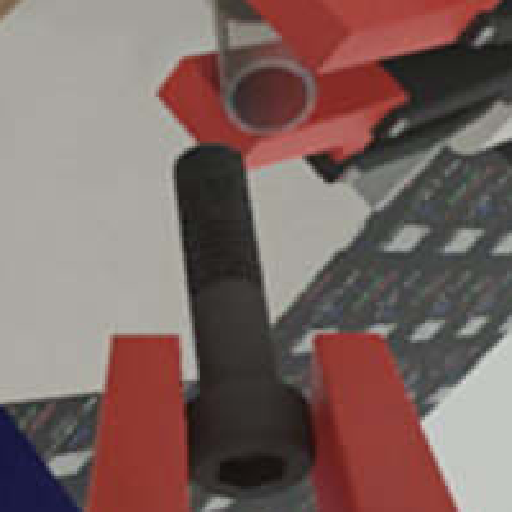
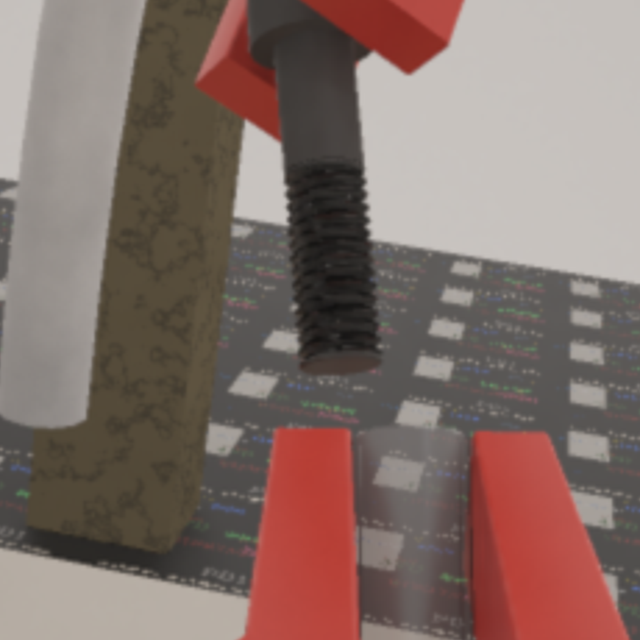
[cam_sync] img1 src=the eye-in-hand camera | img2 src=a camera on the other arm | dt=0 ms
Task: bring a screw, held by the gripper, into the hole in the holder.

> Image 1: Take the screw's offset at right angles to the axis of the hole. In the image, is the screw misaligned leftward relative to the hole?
Yes
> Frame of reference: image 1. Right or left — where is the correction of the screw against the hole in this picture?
Right
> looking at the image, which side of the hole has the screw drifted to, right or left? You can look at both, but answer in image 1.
left
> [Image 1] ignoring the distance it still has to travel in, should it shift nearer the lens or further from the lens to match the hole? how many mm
nearer the lens, 2.1 mm
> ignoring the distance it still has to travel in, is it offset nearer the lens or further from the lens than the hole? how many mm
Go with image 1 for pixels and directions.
further from the lens, 2.1 mm
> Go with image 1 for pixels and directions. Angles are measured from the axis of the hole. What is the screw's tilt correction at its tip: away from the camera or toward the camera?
The tip needs 9.0° away from the camera.
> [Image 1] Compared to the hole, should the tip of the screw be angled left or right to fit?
Right.
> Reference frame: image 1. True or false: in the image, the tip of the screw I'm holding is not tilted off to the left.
False
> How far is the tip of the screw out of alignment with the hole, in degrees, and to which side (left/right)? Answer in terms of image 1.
2.0 degrees, left
